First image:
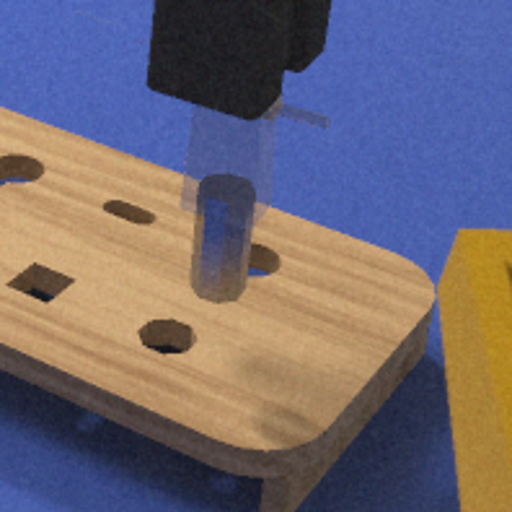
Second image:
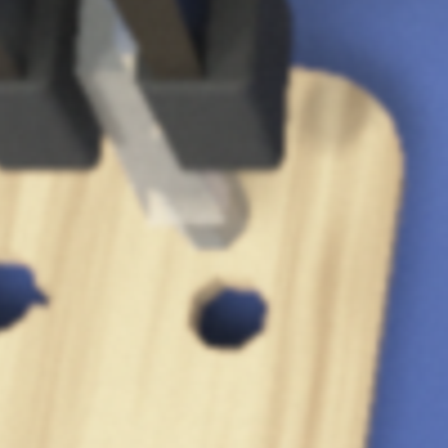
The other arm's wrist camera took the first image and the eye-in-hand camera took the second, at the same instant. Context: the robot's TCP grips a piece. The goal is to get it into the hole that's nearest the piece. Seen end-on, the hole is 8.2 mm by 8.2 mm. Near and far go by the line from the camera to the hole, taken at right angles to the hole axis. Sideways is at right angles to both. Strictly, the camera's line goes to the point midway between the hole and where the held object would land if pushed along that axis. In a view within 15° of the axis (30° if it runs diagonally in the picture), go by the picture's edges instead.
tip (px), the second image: (214, 217)
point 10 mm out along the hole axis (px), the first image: (172, 277)
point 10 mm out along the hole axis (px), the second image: (211, 284)
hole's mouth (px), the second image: (228, 312)
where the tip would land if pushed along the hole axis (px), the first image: (211, 351)
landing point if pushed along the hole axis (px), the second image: (232, 250)
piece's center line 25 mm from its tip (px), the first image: (232, 131)
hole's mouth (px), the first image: (167, 336)
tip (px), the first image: (217, 288)
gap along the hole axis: 11 mm
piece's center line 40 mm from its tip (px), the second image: (133, 62)
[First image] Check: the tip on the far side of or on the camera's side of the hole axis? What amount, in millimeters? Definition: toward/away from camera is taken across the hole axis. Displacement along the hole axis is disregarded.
camera's side, 2 mm
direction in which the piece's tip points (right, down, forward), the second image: [-0.01, 0.36, 0.93]
